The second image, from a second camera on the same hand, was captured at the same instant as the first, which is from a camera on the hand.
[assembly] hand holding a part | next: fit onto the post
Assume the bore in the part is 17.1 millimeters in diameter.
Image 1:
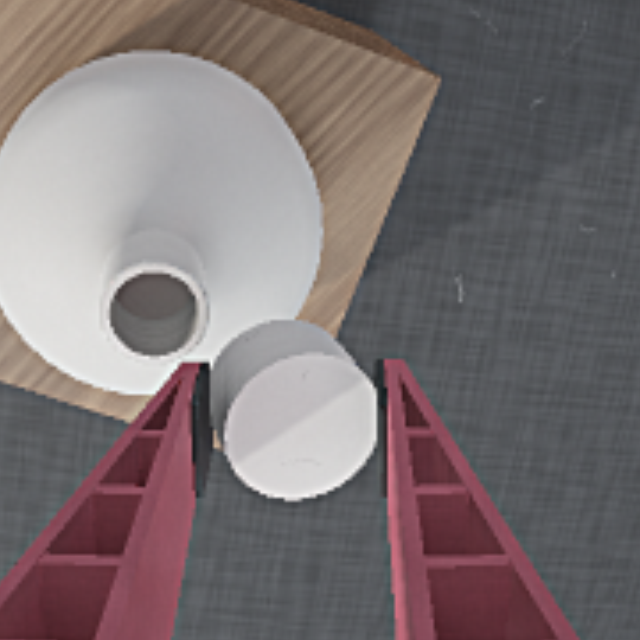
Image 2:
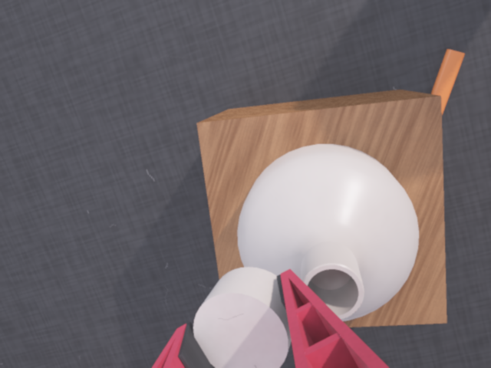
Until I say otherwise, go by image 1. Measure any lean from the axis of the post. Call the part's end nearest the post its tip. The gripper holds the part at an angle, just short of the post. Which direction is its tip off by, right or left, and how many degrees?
Left, 9 degrees

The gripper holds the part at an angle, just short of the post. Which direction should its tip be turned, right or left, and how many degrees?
Right, 9 degrees

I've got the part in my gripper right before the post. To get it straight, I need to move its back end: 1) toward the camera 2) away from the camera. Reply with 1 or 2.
1

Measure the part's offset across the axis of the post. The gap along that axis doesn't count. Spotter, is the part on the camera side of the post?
No

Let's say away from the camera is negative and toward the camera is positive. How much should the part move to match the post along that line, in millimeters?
+11 mm

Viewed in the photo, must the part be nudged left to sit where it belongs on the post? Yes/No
Yes
